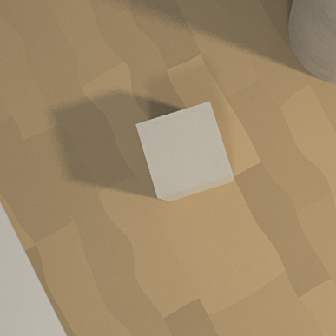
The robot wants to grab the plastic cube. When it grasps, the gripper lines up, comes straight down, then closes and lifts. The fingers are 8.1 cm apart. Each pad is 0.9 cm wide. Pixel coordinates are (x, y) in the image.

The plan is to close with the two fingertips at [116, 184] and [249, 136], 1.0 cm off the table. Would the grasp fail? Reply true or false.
false
